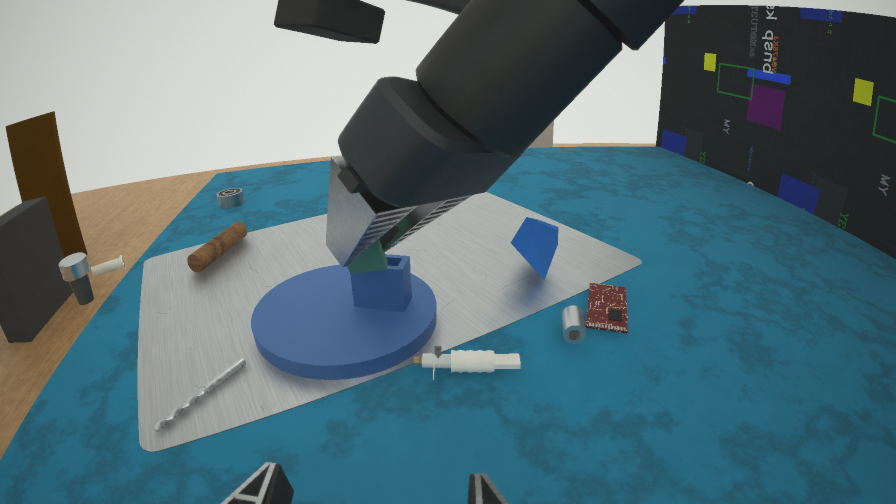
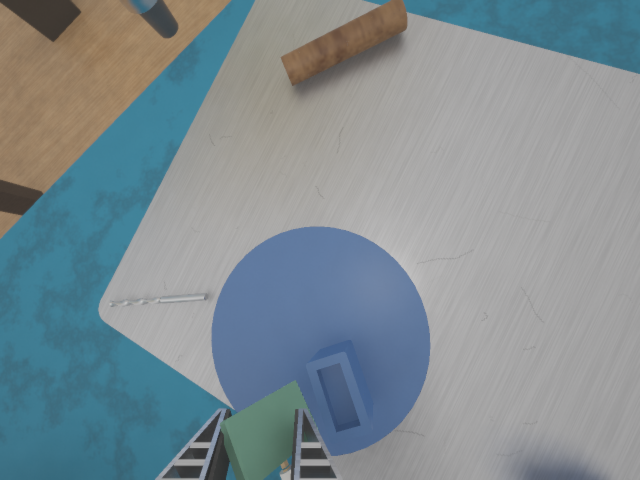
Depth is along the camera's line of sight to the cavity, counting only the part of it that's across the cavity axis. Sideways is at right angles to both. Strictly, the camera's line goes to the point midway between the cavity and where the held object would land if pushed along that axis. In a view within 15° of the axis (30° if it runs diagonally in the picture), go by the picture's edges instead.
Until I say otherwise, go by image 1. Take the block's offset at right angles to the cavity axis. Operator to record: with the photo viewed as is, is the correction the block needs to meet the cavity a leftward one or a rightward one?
Rightward
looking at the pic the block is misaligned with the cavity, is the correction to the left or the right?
to the right
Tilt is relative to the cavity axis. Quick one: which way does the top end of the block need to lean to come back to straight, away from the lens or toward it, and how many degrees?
Away from the lens, 27.6°
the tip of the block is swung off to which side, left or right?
right
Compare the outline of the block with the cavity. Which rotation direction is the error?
Counterclockwise
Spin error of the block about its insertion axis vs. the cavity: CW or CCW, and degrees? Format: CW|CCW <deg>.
CCW 12.8
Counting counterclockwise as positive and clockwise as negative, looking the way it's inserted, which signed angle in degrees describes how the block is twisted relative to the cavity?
12.8°
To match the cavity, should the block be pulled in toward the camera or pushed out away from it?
Pushed out
